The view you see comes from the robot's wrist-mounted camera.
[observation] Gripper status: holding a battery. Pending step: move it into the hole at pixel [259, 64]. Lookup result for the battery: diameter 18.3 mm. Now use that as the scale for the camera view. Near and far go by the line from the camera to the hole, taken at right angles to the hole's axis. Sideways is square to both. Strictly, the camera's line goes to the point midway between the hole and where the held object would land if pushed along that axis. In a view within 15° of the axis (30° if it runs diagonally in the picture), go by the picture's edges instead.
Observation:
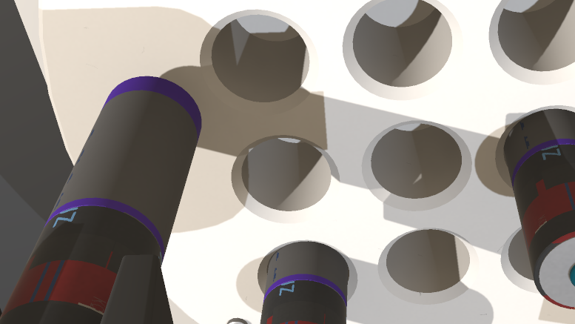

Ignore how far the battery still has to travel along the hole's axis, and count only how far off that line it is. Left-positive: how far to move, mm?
-15.8 mm
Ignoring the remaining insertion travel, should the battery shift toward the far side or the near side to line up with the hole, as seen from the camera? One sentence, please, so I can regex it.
It should shift toward the near side.
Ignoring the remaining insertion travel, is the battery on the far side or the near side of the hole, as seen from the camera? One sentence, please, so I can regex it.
It is on the far side.
